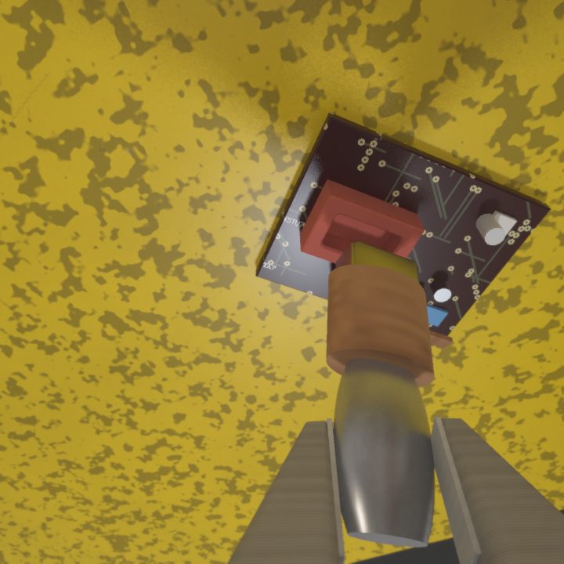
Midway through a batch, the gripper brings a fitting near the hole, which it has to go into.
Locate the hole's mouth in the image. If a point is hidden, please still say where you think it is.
(362, 241)
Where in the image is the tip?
(376, 261)
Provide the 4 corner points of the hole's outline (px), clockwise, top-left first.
(337, 214), (403, 238), (384, 267), (320, 245)
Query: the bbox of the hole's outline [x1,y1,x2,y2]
[320, 214, 403, 267]
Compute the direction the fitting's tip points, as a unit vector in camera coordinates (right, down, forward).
[0.08, -0.81, 0.59]
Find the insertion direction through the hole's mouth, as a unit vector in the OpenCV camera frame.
[0.00, -0.60, 0.80]
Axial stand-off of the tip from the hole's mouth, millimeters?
8.2 mm
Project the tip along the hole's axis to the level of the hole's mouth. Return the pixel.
(371, 243)
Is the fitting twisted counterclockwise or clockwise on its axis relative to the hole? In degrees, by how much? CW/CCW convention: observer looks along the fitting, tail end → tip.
clockwise, 1°
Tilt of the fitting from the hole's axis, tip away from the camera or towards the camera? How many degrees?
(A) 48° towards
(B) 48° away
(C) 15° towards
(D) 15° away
C
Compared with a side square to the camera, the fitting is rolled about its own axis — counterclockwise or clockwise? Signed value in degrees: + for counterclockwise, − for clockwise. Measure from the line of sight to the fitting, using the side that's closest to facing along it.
-33
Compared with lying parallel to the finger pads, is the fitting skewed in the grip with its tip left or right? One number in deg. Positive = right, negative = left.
5
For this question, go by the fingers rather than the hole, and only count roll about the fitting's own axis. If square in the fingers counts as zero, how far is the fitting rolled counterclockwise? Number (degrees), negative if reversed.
-25
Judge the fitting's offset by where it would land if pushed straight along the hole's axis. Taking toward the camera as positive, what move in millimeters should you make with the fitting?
1.3 mm
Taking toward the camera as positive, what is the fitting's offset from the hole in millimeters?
-1.3 mm
